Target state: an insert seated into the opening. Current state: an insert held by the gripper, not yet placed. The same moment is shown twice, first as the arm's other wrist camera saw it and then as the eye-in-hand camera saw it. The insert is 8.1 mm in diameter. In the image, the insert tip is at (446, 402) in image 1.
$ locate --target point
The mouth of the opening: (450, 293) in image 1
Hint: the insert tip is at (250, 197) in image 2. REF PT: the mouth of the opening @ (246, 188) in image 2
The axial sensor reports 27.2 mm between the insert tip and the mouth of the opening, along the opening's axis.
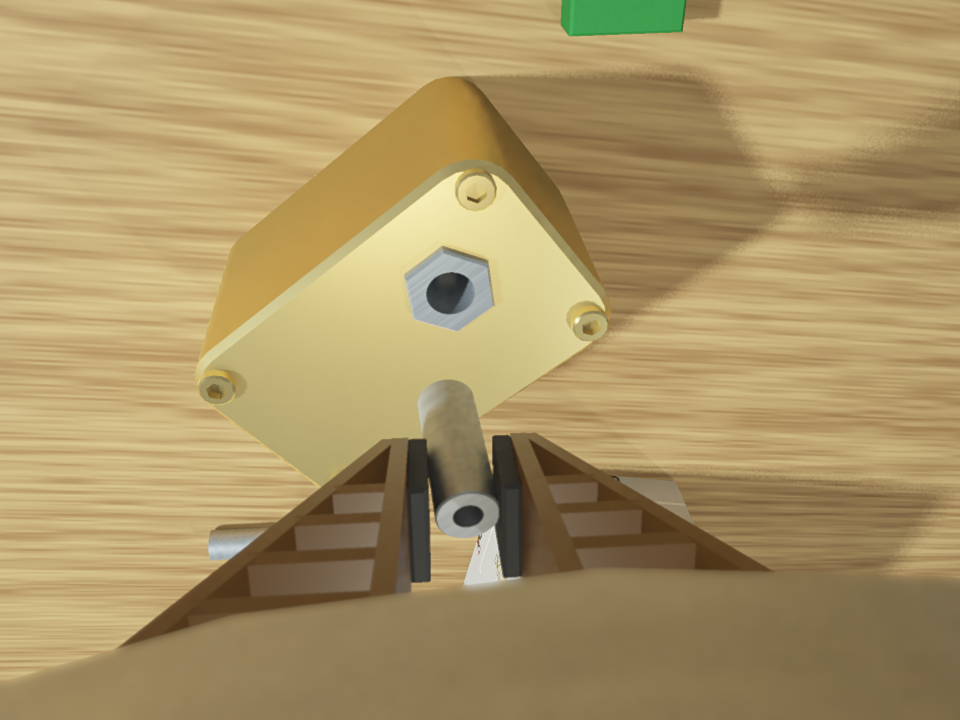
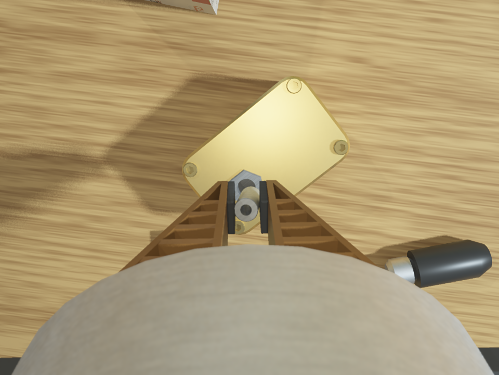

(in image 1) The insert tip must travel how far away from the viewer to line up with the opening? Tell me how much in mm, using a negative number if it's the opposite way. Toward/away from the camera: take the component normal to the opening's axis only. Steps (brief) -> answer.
Tip at (446, 402), opening at (450, 293)
Gap along the axis ≈ 27.2 mm
Pushed straight in, it lands at (433, 302)
Its miss has a component of 6.1 px away from the viewer
Scale that way ≈ 5.07 px/mm
Offset = 6.1 / 5.07 = 1.2 mm
So: -1.2
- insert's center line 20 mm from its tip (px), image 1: (465, 503)
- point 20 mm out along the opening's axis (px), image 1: (461, 362)
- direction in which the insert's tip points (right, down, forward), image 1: [-0.15, -0.58, 0.80]
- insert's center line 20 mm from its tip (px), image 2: (246, 208)
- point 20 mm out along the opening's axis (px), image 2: (244, 197)
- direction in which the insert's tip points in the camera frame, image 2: [0.08, -0.17, 0.98]
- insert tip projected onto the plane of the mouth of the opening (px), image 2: (252, 184)
